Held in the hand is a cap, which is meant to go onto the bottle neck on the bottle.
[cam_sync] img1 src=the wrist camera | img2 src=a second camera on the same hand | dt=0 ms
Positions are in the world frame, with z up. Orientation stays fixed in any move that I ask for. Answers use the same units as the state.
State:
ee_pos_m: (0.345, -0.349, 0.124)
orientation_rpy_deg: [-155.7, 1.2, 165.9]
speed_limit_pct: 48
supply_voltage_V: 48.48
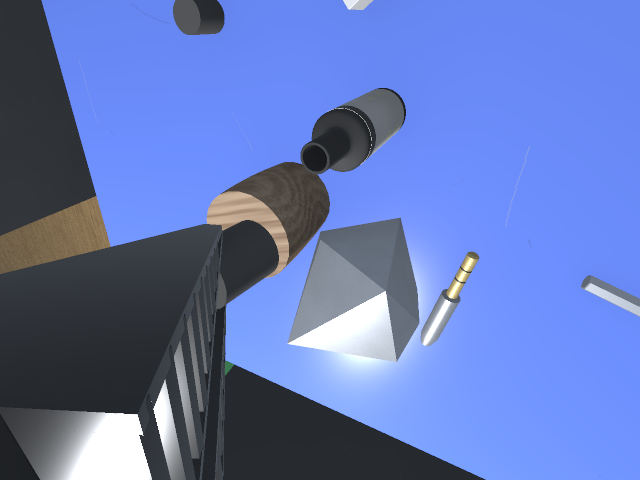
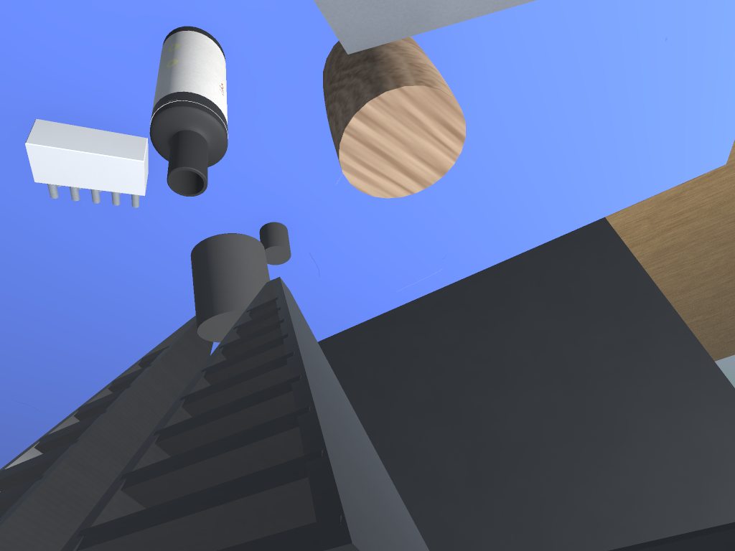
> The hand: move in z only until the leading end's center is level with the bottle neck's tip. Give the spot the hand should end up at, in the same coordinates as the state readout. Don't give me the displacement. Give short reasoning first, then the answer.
Now at (0.345, -0.349, 0.124)
Move by (0.000, 0.000, -0.036)
x: 0.345 + 0.000 = 0.345
y: -0.349 + 0.000 = -0.349
z: 0.124 - 0.036 = 0.088
Answer: (0.345, -0.349, 0.088)

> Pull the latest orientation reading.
[-155.7, 1.2, 165.9]
